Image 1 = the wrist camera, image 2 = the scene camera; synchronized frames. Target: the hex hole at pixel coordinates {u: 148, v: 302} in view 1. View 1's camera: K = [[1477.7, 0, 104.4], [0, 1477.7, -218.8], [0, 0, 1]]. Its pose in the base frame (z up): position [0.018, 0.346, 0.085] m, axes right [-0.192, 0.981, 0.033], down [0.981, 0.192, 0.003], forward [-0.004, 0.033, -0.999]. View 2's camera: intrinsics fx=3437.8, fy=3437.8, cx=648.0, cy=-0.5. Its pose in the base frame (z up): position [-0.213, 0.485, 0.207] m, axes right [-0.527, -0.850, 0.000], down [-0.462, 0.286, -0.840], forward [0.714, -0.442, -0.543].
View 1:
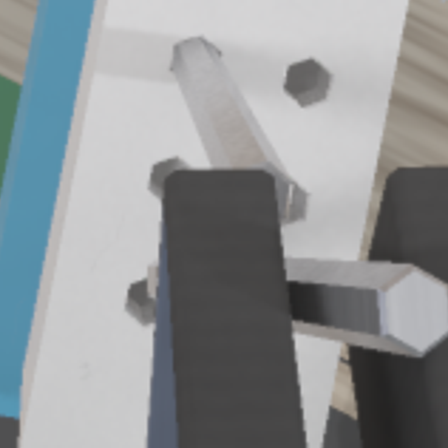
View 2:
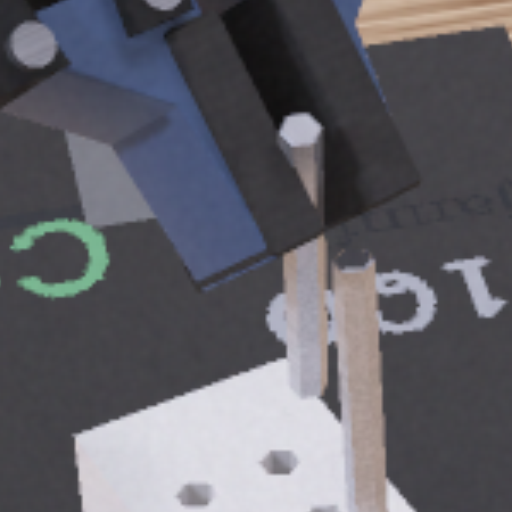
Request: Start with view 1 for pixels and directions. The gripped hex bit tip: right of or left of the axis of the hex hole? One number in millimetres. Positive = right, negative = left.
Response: 2.1
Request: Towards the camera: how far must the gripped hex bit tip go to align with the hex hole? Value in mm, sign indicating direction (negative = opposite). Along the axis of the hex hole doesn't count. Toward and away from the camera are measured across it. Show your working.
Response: View 1: tip at (169, 279), hex hole at (148, 302)
View 2: tip at (308, 384), hex hole at (279, 460)
Let g be the gap along the axis, d the offset away from view 1's camera, and s the offset to the right in view 1
s ≈ 2.1 mm
In view 1 it looks -1.4 mm out along the axis: 0.34 g + 0.94 d - 0.02 s = -1.4
In view 2 it looks 8.0 mm out along the axis: 0.76 g + 0.45 d - 0.47 s = 8.0
Solving: g = 16.1 mm, d = -7.3 mm
Answer: -7.3
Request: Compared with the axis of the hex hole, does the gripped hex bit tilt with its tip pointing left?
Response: yes
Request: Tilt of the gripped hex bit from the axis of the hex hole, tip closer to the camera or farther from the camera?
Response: farther
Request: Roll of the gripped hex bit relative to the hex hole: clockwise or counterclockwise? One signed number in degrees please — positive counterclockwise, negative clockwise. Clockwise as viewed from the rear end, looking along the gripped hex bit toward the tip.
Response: 11
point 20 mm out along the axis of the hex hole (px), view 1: (164, 394)
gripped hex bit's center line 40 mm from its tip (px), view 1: (356, 303)
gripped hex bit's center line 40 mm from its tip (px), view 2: (301, 175)
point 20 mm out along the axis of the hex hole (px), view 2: (269, 321)
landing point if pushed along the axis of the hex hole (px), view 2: (316, 496)
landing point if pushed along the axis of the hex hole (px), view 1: (156, 218)
